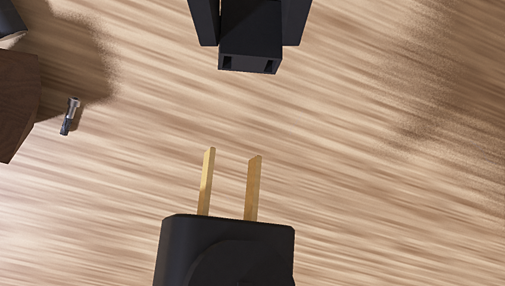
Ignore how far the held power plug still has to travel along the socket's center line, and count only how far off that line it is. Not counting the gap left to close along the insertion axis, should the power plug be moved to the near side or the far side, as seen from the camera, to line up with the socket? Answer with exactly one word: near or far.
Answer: far

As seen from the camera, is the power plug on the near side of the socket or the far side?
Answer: near

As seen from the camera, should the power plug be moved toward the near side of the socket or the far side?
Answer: far

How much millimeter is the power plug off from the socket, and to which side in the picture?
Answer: 4 mm to the left

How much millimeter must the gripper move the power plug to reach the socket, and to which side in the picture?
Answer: 4 mm to the right

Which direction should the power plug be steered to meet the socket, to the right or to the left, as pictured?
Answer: It should be steered to the right.

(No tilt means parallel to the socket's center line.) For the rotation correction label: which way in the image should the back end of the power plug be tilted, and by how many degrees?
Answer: Right, 4°

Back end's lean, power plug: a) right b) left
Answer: b
